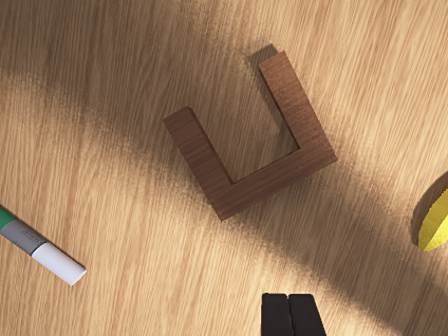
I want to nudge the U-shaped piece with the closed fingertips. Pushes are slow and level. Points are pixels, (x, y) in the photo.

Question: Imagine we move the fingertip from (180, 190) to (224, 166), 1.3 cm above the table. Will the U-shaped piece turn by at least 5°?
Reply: No.
